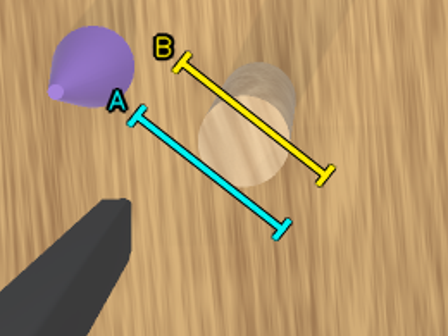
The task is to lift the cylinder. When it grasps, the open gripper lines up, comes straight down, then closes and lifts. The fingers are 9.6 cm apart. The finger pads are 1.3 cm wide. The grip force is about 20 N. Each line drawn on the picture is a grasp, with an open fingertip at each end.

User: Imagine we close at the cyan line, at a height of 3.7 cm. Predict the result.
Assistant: The fingers miss it, and close on air.
